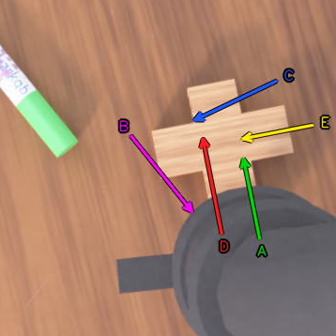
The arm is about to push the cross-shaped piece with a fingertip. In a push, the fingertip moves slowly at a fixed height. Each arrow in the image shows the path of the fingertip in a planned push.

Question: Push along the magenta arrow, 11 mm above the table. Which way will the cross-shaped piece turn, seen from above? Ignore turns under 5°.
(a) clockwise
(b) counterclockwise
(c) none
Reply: b
